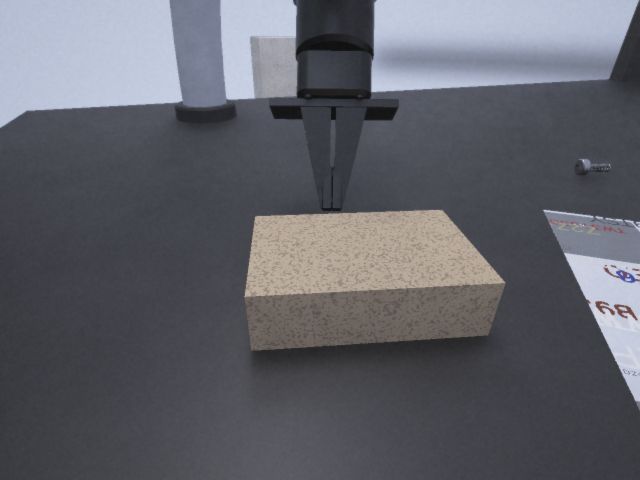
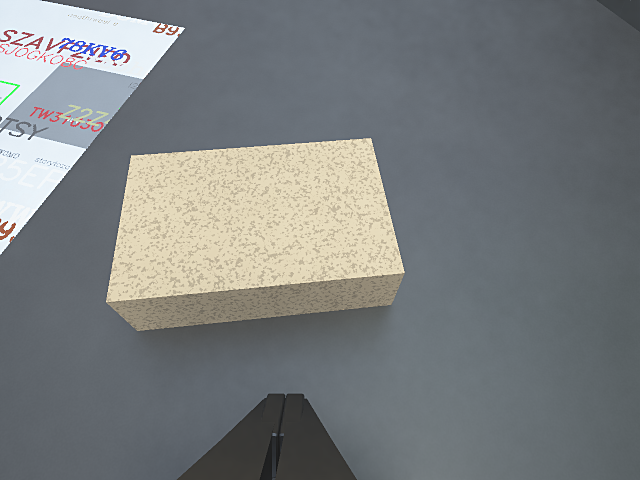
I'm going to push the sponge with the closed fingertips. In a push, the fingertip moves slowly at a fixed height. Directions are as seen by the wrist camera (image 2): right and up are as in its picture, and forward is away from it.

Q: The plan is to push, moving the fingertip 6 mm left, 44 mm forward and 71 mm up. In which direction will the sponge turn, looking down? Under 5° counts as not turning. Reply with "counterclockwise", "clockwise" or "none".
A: counterclockwise

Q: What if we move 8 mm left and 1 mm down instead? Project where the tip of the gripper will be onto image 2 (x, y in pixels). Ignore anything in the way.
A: (264, 414)
